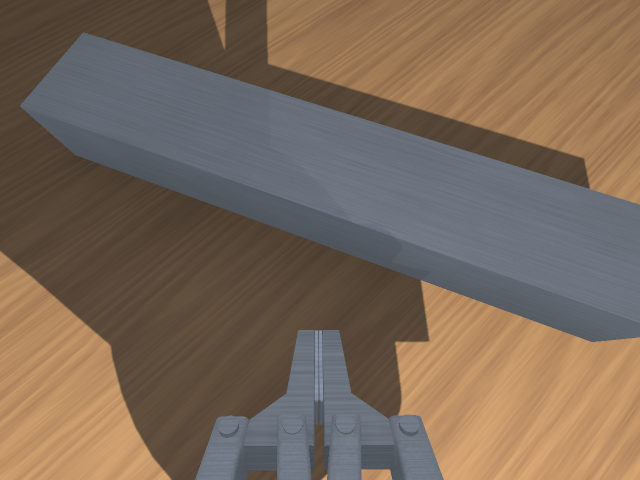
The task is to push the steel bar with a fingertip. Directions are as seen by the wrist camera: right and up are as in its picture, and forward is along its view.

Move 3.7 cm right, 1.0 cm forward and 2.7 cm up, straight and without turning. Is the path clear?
No.

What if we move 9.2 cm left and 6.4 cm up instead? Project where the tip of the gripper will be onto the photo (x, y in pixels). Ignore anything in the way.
(43, 149)

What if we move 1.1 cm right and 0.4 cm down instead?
(350, 352)
